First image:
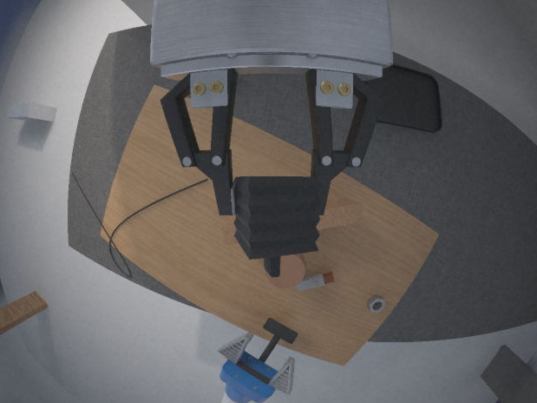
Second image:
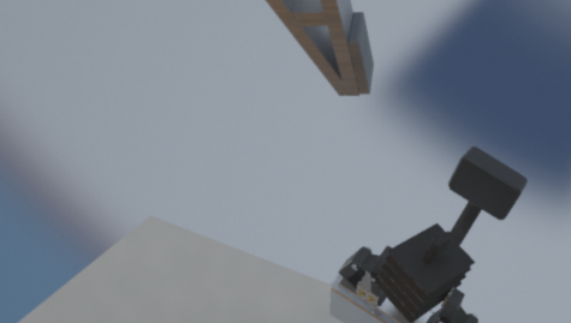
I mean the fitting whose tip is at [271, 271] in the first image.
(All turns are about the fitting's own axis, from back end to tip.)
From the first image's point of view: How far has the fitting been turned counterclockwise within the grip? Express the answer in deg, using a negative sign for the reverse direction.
+18

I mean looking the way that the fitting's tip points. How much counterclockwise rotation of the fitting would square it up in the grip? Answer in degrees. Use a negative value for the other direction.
-18
